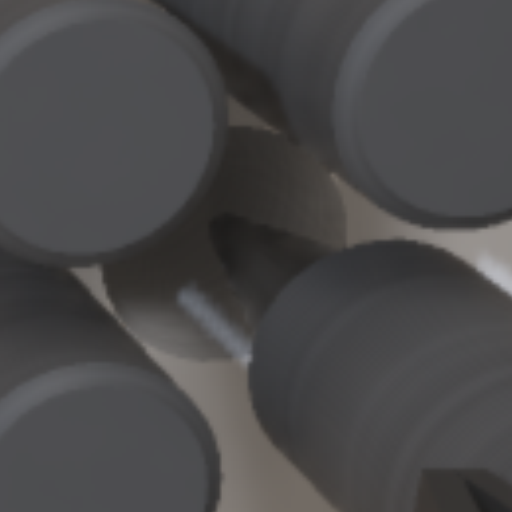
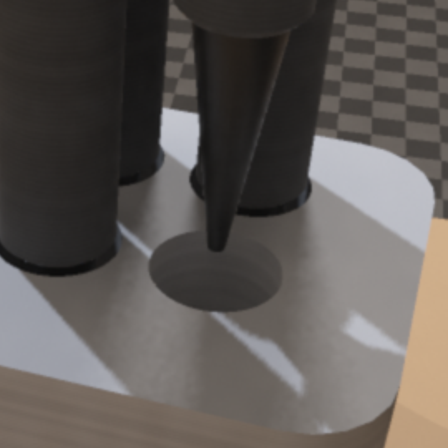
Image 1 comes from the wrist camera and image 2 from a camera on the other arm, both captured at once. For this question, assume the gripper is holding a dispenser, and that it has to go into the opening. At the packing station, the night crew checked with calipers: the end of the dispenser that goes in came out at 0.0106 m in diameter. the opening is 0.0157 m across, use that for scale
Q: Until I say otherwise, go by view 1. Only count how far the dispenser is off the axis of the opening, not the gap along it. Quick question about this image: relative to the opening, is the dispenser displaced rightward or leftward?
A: It's displaced leftward.
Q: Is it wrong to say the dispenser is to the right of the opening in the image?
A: Yes
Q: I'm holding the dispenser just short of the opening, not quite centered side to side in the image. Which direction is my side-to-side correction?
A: Rightward.
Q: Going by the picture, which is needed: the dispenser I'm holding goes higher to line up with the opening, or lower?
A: lower
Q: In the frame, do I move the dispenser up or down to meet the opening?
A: down
